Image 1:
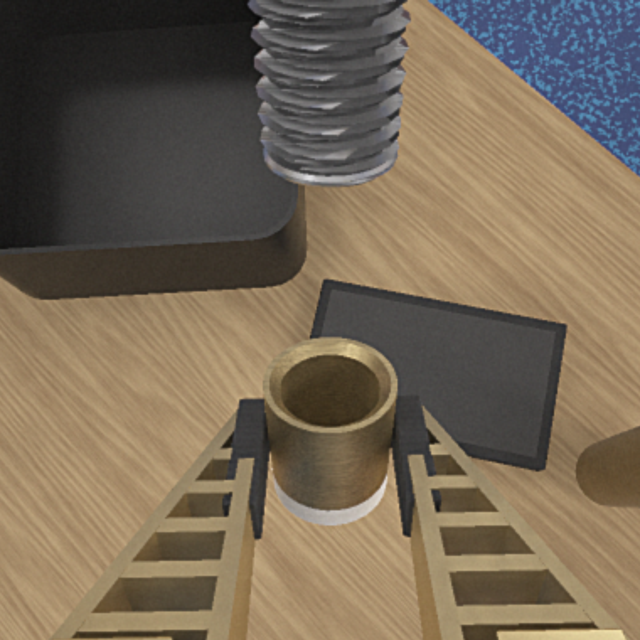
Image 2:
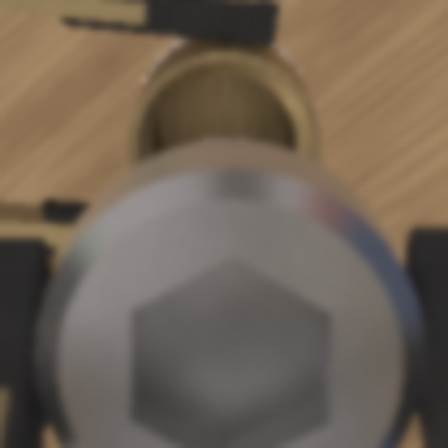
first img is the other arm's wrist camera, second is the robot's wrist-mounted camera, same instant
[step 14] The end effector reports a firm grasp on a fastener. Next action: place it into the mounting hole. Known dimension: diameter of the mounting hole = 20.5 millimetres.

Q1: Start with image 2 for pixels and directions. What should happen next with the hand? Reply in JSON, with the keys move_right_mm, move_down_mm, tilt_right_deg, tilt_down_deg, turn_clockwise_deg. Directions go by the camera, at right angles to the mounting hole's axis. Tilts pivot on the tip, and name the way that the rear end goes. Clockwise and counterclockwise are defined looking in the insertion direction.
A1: {"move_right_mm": 0.0, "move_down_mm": 0.0, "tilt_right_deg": 0, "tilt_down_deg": 0, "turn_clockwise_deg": 0}
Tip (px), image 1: (330,157)
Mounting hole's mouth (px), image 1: (330,381)
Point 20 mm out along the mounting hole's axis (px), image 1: (330,301)
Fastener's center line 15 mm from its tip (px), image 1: (330,40)
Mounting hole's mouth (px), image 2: (224,148)
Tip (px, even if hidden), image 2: (226,222)
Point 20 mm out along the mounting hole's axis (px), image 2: (225,176)
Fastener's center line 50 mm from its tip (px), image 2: (230,364)
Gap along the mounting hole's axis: 46 mm
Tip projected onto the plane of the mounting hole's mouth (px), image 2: (224,148)
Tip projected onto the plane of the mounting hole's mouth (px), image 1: (330,381)
